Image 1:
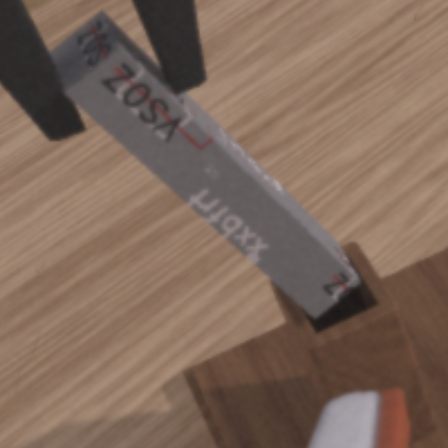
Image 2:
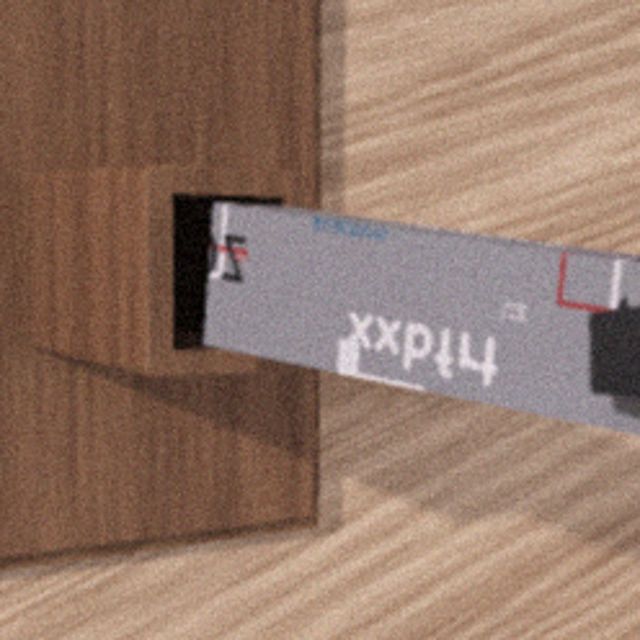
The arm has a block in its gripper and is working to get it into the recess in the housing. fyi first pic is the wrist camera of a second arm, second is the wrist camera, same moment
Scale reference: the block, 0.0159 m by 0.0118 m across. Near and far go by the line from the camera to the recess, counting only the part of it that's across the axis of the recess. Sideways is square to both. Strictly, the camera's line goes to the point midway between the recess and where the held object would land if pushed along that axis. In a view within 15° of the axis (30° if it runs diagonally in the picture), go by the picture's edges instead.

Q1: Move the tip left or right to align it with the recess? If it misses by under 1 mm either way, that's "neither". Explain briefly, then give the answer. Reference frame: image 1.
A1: Tip at [326, 279], recess at [332, 292]
Gap along the axis ≈ 4.0 mm
Pushed straight in, it lands at [331, 292]
Its miss has a component of 0.6 px left
Scale that way ≈ 4.94 px/mm
Offset = 0.6 / 4.94 = 0.1 mm
Answer: neither

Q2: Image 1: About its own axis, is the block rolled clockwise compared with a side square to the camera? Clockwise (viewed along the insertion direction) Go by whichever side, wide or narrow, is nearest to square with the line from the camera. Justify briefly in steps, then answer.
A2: Across its tip, its midline runs from [303, 297] to [348, 261]
Square to the camera, that would run from [305, 300] to [346, 258]
So it's rolled about 11° clockwise
Answer: yes

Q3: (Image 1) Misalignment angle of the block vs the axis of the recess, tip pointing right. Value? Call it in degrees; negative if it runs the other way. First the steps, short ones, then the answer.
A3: Tip at [326, 279]
50 mm back along its center line: [161, 123]
If it were straight, that would be at [252, 86]
The difference has a component of 99.3 px left
At about 5.74 px/mm, that's 99.3 / 5.74 = 17.3 mm
Its rear end leans asin(17.3 / 50) = 20° that way, so its tip points right
Answer: +20

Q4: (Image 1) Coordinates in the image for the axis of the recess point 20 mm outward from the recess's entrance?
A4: [305, 222]

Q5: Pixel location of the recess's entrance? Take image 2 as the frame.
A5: [230, 272]

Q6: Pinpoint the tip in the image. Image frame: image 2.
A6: [247, 273]

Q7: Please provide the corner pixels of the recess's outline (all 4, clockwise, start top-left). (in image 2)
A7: [172, 192], [285, 197], [285, 347], [172, 351]

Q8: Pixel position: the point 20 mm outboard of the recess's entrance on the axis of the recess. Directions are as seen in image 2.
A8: [313, 279]

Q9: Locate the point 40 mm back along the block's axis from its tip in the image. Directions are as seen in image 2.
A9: [538, 323]

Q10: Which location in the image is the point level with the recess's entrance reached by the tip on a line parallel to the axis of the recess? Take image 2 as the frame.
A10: [231, 272]

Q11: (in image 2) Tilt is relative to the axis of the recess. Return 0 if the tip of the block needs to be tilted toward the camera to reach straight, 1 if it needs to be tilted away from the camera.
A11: 1

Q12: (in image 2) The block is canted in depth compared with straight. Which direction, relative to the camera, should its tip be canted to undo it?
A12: Away from the camera
